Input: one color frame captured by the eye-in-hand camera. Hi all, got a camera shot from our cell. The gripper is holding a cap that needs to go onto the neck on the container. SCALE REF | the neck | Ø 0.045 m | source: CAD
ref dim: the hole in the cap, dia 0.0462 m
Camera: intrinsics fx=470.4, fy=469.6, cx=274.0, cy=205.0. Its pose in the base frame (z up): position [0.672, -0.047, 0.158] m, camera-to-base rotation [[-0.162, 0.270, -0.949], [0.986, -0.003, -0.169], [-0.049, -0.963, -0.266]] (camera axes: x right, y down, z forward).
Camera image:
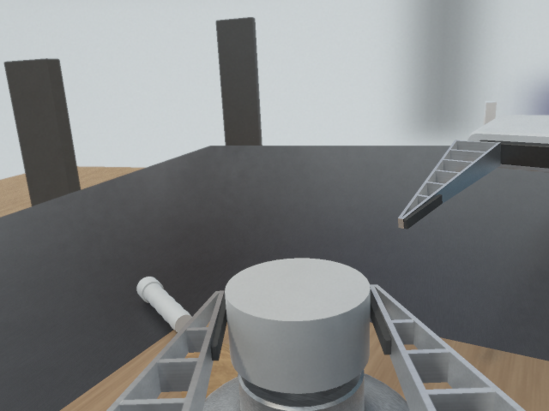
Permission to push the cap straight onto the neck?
Yes. It's lined up and straight, so slide it straight on.

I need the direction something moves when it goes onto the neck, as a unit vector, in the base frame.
[0.00, 0.00, -1.00]

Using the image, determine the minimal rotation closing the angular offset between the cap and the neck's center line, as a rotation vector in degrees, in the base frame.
[0, 0, 0]

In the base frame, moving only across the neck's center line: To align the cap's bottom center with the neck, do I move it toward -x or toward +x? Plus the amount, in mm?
0 mm
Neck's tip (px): (300, 366)
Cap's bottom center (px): (299, 349)
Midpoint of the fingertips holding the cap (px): (296, 294)
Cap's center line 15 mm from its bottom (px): (297, 311)
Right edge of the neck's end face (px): (360, 364)
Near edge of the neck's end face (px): (302, 407)
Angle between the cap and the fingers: 90 degrees
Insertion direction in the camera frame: [0.05, 0.96, 0.27]
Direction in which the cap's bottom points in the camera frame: [0.05, 0.96, 0.26]
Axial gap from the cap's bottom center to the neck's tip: 7 mm
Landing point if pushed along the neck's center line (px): (300, 366)
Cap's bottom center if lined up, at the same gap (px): (299, 349)
